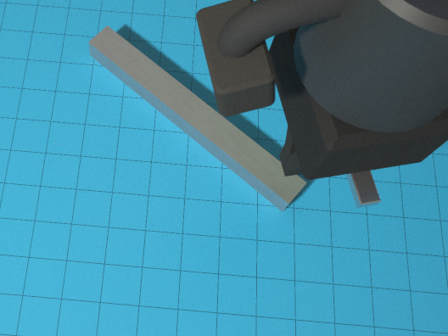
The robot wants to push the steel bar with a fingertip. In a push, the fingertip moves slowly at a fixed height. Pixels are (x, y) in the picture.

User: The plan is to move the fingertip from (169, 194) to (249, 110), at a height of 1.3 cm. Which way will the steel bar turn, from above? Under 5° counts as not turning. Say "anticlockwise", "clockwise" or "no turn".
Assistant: anticlockwise
